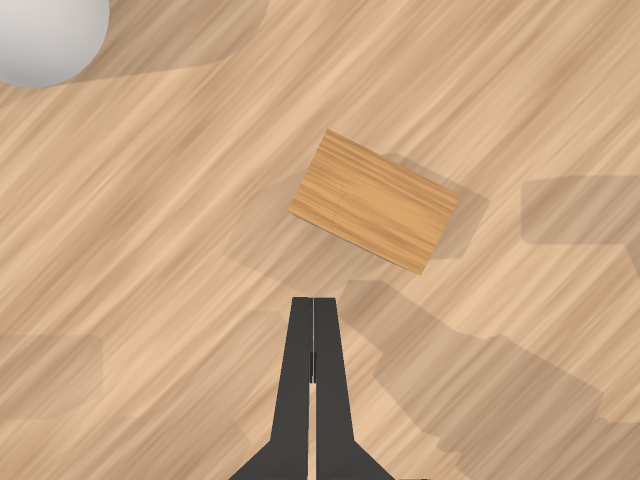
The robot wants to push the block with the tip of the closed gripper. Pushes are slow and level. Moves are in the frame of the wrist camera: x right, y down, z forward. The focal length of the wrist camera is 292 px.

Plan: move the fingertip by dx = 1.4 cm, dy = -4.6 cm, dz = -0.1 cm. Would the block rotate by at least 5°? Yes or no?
Yes

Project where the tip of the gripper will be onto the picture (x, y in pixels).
(352, 191)

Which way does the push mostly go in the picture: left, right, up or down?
up

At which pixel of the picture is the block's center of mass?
(363, 207)

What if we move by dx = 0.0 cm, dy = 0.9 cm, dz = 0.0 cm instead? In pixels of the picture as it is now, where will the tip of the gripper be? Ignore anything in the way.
(313, 338)

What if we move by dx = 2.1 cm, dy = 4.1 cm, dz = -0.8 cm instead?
(374, 437)
